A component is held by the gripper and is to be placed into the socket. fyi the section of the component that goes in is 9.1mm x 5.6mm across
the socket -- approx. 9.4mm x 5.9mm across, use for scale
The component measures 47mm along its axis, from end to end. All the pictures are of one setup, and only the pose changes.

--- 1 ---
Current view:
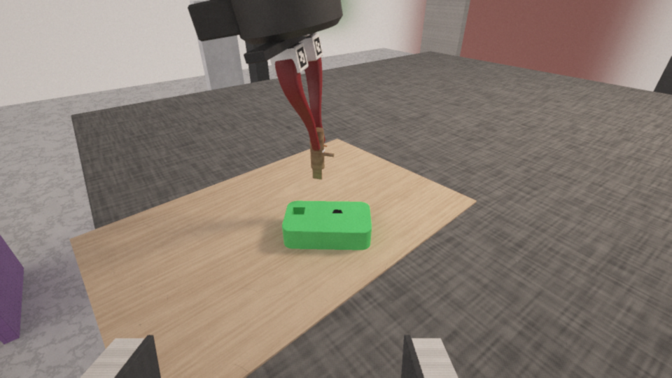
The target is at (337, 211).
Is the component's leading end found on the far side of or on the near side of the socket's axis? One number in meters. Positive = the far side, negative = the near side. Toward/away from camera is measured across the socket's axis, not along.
0.0242

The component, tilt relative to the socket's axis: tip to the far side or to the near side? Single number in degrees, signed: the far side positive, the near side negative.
0.0

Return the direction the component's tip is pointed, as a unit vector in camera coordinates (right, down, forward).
[0.01, 0.84, 0.54]

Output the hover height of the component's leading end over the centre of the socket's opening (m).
0.0212 m

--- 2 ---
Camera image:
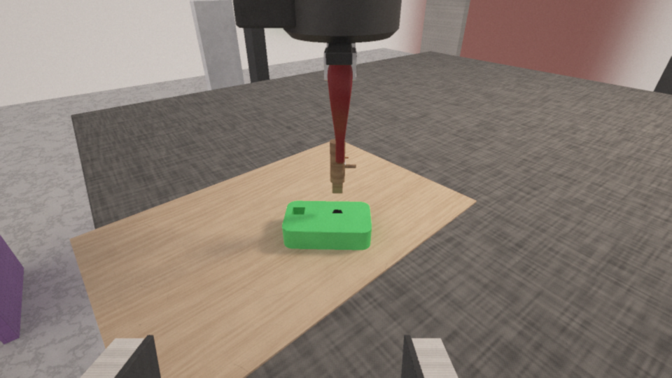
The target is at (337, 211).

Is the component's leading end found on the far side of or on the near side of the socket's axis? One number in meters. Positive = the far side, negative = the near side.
0.0000

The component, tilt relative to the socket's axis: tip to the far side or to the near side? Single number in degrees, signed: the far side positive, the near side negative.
0.0

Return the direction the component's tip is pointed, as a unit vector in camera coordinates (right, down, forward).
[0.01, 0.84, 0.54]

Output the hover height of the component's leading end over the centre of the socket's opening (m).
0.0210 m

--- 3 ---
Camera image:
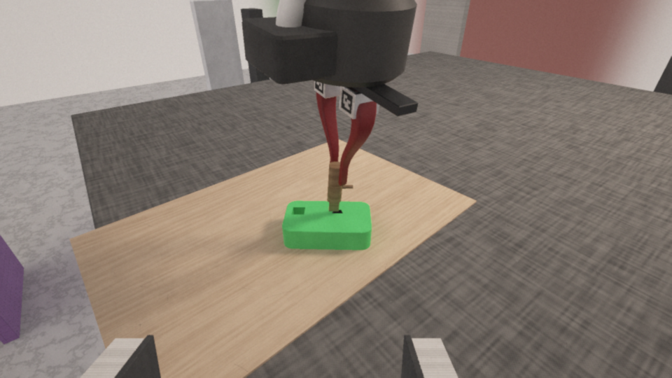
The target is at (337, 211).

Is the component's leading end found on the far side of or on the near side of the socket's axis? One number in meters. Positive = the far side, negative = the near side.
-0.0013

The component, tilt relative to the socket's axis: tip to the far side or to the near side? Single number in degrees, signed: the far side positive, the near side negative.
5.6

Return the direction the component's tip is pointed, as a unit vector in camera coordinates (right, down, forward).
[-0.05, 0.78, 0.62]

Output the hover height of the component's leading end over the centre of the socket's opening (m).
0.0033 m

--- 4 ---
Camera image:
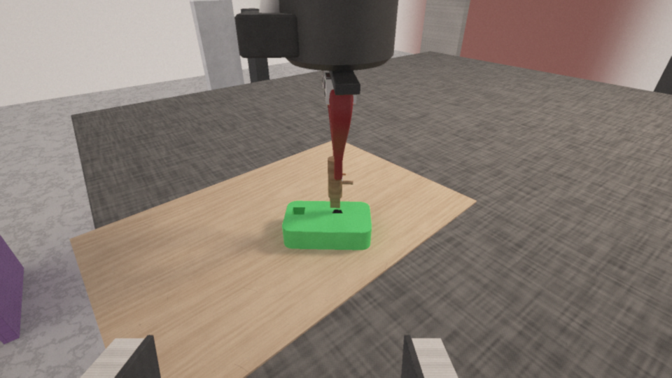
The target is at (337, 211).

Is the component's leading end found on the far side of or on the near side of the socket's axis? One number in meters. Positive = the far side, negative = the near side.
0.0004

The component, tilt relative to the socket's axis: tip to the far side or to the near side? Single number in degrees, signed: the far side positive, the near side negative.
0.0

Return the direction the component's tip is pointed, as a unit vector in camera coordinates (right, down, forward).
[0.01, 0.84, 0.54]

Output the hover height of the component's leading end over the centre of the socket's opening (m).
0.0054 m

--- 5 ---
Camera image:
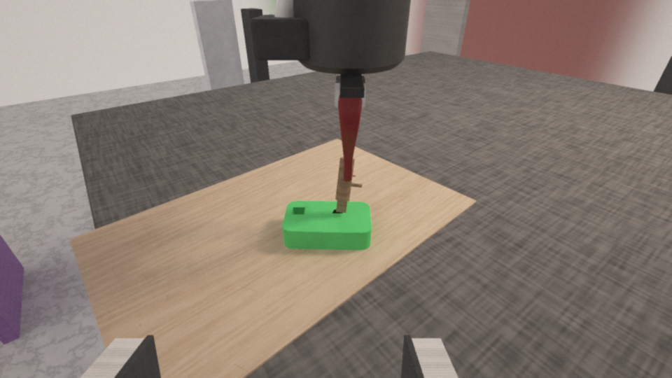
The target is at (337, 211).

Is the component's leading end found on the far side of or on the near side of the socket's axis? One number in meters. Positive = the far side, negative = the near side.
-0.0050

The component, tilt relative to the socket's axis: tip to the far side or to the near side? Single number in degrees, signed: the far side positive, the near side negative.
-16.0

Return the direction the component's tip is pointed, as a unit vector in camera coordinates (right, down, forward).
[-0.11, 0.95, 0.29]

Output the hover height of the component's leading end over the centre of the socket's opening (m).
0.0038 m

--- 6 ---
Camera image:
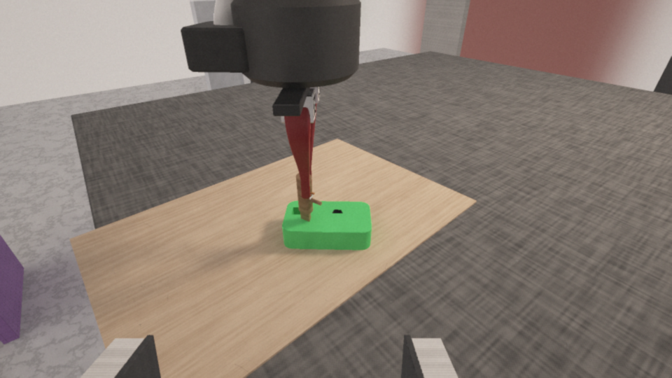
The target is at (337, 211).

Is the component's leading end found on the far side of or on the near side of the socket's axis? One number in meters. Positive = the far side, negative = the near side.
-0.0096

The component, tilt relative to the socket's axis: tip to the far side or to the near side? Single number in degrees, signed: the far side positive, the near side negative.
10.1

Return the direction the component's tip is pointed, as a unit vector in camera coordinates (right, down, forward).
[-0.01, 0.73, 0.68]

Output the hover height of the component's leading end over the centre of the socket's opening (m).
0.0009 m
